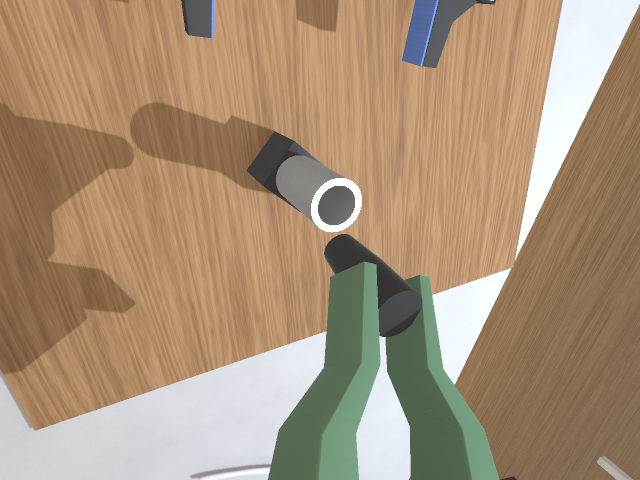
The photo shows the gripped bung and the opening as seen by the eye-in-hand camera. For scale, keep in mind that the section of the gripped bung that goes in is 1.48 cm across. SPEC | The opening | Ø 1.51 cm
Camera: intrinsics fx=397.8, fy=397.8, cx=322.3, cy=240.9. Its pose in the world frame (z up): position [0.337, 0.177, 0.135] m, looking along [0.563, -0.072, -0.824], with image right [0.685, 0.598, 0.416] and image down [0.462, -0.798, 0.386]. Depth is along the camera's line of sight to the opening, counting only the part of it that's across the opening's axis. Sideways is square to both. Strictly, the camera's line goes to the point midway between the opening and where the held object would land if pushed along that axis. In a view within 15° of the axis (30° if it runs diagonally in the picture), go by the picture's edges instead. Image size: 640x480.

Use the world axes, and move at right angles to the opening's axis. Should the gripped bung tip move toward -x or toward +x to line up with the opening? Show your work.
Move toward the bottom of the picture ≈ -11.1 mm, along [-0.03, -1.00, 0.00]
Move further from the camera ≈ -3.1 mm, along [1.00, -0.03, 0.00]
x: -11.1 × -0.03 + -3.1 × 1.0 = -2.8 mm
Answer: -x
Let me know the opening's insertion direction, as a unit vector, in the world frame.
[0.00, 0.00, -1.00]
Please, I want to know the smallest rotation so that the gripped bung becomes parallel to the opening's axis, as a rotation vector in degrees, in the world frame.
[-5, -5, 0]
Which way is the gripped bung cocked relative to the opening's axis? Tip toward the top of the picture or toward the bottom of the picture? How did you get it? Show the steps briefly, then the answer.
Tip at (340, 249)
30 mm back along its center line: (389, 304)
If it were straight, that would be at (389, 293)
The difference has a component of 9.1 px toward the bottom of the picture
At about 3.63 px/mm, that's 9.1 / 3.63 = 2.5 mm
Its tail end leans asin(2.5 / 30) = 5° that way, so its tip points toward the top of the picture
Answer: up
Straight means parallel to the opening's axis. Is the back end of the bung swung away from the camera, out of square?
Yes
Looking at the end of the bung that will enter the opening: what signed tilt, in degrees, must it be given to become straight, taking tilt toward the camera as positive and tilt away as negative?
-5°
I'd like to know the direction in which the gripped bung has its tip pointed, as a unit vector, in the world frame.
[-0.09, 0.09, -0.99]
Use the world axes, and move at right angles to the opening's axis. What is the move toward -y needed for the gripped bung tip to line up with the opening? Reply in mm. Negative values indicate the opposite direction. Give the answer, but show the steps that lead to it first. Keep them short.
Move toward the bottom of the picture ≈ -11.1 mm, along [-0.03, -1.00, 0.00]
Move further from the camera ≈ -3.1 mm, along [1.00, -0.03, 0.00]
y: -11.1 × -1.0 + -3.1 × -0.03 = 11.2 mm
Answer: -11.2
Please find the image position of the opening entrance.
(337, 205)
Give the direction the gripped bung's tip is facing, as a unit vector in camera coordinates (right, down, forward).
[-0.42, -0.49, 0.76]
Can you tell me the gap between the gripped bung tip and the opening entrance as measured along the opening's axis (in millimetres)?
13.3 mm
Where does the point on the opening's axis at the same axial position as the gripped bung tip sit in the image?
(355, 218)
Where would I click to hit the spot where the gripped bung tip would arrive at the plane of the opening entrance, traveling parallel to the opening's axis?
(323, 234)
